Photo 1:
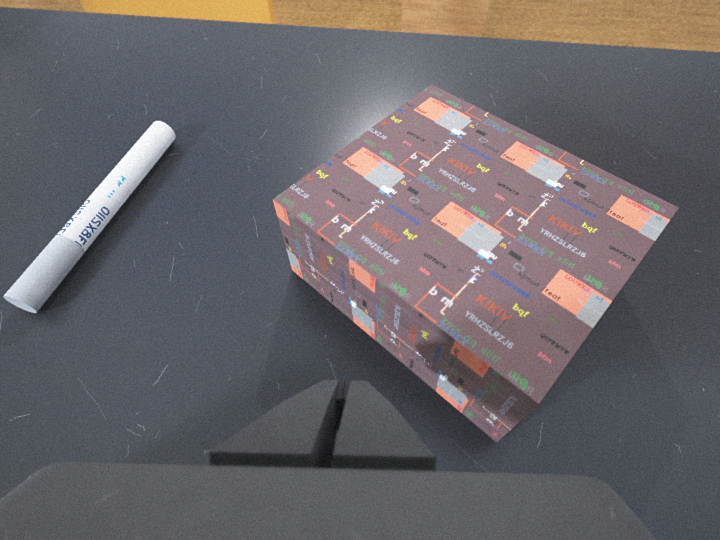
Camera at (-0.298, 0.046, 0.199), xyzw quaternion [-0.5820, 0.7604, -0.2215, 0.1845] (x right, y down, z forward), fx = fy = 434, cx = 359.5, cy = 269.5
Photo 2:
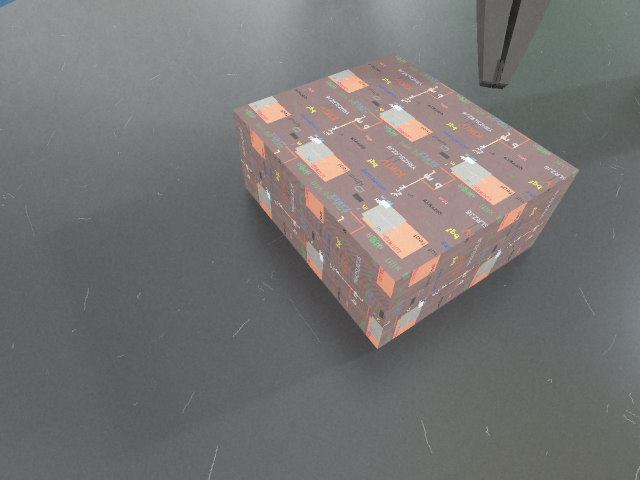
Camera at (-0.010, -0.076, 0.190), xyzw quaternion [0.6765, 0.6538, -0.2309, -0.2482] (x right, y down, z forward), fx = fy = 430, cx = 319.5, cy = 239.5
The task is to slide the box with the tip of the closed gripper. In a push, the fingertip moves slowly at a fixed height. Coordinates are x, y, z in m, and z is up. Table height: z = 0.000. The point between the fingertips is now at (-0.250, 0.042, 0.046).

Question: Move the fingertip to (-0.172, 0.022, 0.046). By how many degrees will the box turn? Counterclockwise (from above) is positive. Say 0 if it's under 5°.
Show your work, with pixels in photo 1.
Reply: The push goes from (345, 396) to (347, 220).
In photo 1, it goes mostly up.
The center of mass is at (460, 242). Projected to the push's height, it's at (467, 219).
The push's line passes left of the center of mass.
Pushing up, left of the center of mass, turns it clockwise.
Answer: -19

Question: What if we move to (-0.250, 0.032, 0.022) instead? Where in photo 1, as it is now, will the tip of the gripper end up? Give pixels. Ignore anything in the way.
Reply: (372, 408)

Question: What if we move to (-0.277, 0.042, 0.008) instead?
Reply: (366, 491)
